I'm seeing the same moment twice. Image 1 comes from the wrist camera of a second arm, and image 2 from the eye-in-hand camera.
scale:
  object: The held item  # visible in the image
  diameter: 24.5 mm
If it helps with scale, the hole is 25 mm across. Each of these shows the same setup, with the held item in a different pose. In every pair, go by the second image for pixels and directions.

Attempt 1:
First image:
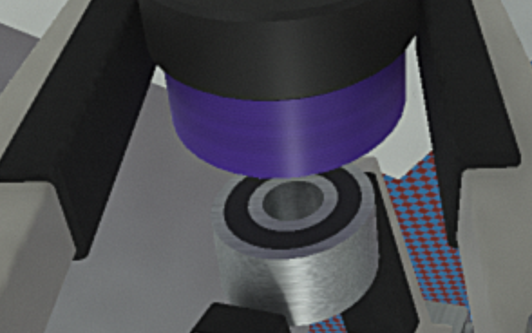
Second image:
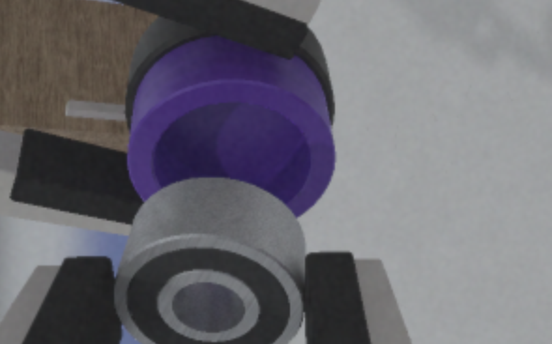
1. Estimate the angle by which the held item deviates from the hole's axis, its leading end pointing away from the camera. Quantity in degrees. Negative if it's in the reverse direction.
6
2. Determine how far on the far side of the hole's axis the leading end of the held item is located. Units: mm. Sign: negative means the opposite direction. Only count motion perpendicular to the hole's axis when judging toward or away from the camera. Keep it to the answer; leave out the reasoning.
0
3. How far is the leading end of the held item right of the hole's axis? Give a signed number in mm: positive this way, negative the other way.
-2
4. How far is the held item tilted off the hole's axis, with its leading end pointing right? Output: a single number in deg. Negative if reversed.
7

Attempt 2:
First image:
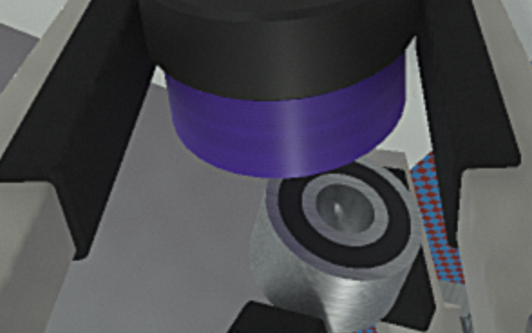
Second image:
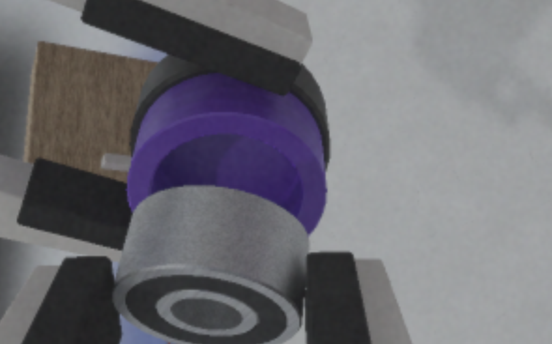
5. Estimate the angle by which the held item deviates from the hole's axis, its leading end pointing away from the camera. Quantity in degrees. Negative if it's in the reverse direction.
-17
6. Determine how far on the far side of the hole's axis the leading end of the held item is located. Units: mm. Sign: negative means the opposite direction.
-8
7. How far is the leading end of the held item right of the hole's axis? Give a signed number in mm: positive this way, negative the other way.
-1
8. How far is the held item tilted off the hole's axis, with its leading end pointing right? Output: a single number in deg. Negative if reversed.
5
